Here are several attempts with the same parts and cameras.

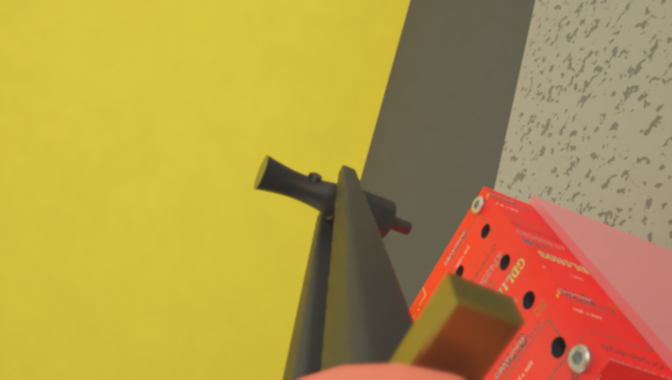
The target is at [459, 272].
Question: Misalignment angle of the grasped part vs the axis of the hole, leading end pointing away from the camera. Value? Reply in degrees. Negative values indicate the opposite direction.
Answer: 3.1
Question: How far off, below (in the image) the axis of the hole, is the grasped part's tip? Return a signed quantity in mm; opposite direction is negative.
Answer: -8.4
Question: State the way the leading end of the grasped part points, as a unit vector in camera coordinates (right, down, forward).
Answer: [0.89, 0.35, 0.30]

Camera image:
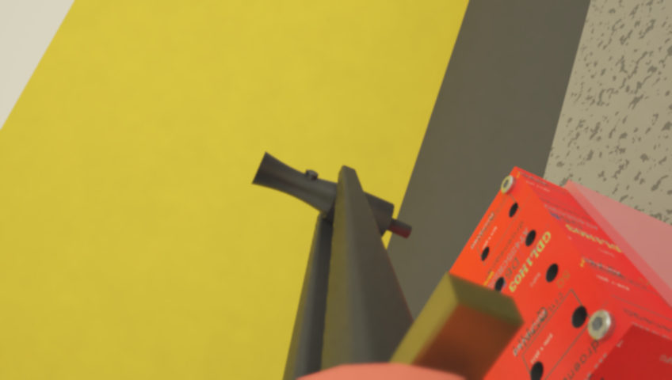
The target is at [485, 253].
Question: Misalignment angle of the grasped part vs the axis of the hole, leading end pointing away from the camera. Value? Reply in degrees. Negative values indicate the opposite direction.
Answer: 0.3
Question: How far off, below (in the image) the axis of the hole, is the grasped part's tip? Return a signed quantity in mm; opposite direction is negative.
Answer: 3.2
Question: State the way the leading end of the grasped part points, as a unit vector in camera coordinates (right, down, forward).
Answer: [0.91, 0.39, 0.15]

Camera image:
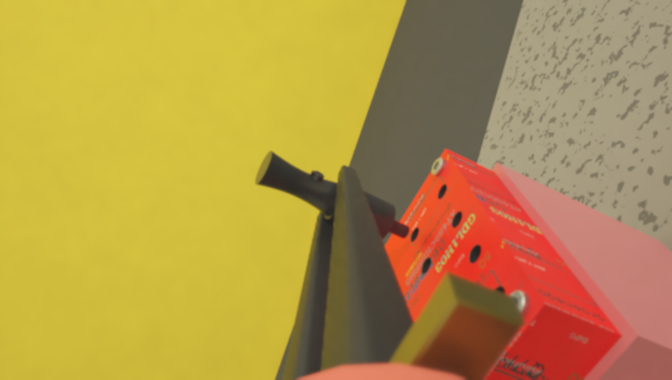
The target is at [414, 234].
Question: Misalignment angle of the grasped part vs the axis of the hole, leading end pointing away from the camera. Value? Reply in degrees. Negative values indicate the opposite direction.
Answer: 4.7
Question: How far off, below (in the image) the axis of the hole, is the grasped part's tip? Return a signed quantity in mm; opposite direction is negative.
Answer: 0.5
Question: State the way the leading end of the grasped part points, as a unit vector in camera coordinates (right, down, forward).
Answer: [0.86, 0.40, 0.32]

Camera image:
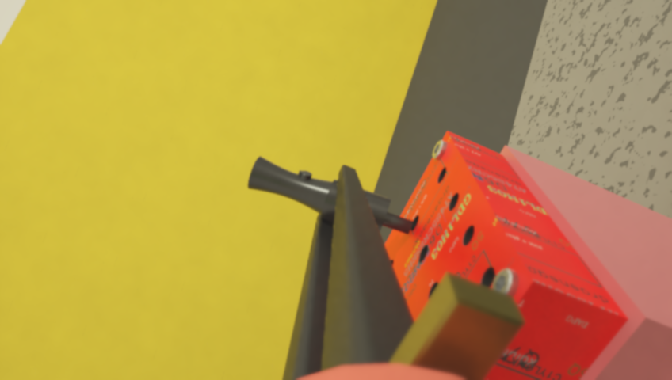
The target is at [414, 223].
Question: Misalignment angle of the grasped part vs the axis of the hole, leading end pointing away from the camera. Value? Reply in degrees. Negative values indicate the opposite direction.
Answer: -14.2
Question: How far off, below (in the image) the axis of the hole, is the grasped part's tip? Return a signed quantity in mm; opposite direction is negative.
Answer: 1.9
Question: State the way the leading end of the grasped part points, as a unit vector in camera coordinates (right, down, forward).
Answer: [0.94, 0.33, -0.08]
